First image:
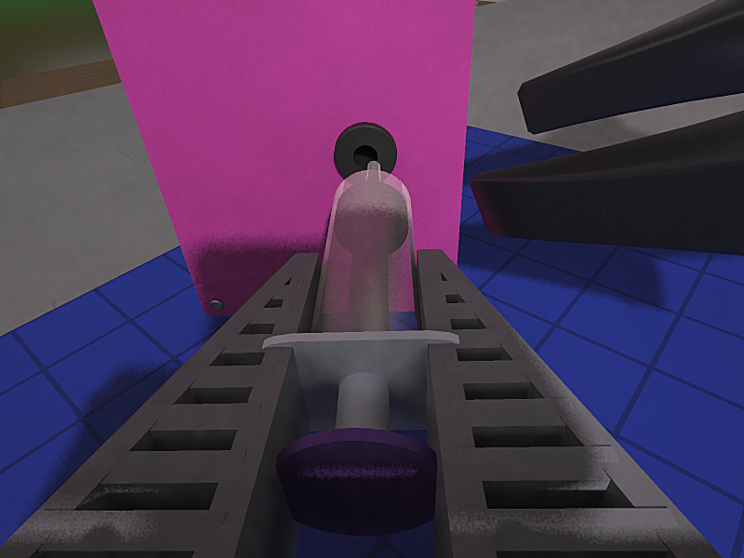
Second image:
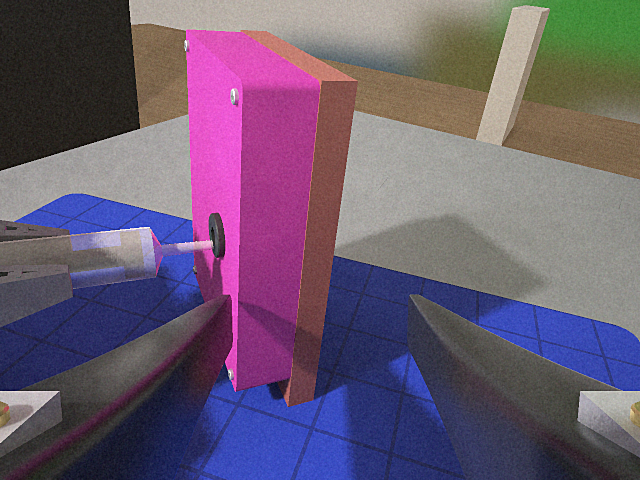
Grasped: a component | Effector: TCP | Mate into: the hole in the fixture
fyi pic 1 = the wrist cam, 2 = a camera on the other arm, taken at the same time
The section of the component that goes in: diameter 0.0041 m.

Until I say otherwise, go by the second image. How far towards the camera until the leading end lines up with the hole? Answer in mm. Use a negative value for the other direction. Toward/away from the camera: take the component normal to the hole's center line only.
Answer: -0.4
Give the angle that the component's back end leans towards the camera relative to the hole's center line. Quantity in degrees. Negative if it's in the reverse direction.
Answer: 0
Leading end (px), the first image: [373, 166]
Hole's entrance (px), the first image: [365, 156]
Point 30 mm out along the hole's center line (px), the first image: [360, 216]
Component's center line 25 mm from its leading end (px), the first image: [371, 216]
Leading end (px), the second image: [212, 244]
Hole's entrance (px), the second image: [213, 235]
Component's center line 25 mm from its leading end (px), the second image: [138, 253]
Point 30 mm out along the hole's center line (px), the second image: [123, 246]
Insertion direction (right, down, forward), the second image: [0.91, -0.12, 0.39]
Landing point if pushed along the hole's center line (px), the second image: [214, 244]
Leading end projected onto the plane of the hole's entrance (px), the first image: [373, 165]
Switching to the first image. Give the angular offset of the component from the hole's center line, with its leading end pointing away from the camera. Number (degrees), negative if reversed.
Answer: 0
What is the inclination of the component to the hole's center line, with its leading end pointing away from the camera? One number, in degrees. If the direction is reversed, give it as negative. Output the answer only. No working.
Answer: 0
